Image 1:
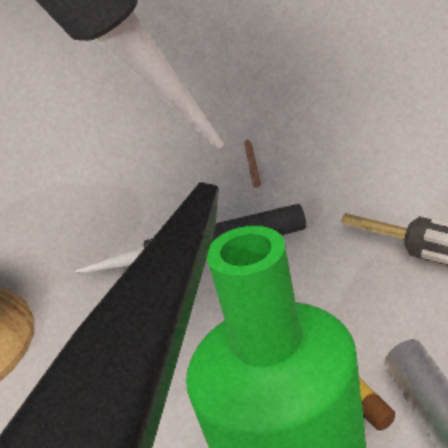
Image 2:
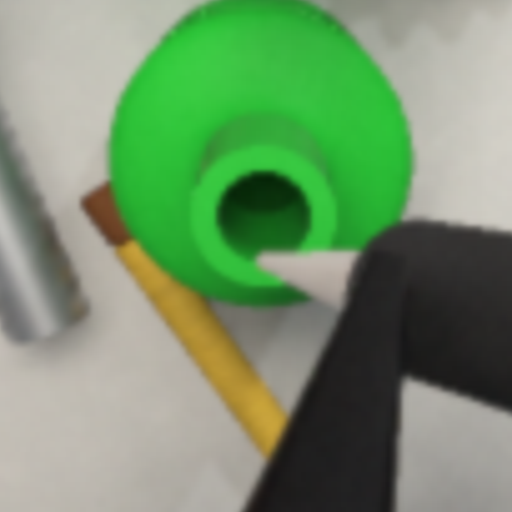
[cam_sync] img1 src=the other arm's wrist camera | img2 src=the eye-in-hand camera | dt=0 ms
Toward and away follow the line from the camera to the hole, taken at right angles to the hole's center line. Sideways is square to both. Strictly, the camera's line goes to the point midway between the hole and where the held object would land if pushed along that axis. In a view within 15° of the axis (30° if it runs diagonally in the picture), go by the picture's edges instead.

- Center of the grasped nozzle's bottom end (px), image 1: x=220, y=145
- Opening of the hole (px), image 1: x=246, y=249
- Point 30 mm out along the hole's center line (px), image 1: x=217, y=128
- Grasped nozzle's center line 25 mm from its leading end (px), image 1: x=126, y=38
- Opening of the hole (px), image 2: x=264, y=217
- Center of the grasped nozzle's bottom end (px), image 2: x=264, y=261
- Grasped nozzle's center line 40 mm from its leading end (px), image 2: x=483, y=314
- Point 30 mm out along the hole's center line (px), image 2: x=265, y=280
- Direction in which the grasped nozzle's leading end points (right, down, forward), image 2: [-0.55, -0.13, 0.82]
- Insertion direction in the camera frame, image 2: [-0.17, -0.27, 0.95]
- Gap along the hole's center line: 27 mm
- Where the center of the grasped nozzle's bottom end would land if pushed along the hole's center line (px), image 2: x=263, y=207
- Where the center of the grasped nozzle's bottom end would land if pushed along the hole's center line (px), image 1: x=246, y=252

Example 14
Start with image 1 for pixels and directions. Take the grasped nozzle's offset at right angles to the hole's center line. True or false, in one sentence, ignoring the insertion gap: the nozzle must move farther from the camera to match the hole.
True, it must move farther from the camera.

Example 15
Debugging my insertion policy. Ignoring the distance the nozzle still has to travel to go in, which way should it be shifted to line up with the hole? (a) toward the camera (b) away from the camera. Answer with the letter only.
b

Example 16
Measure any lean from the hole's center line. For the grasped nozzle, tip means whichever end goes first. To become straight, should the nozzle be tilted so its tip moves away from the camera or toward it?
It should be tilted so its tip moves toward the camera.

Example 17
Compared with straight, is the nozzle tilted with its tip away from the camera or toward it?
It's tilted with its tip away from the camera.

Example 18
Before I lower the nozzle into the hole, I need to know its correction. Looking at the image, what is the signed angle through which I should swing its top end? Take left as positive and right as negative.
-25°

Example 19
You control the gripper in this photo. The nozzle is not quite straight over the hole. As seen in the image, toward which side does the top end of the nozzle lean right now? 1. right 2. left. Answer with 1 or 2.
2

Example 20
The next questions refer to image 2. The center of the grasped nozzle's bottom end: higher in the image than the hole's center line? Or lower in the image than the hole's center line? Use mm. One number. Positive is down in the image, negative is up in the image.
-1
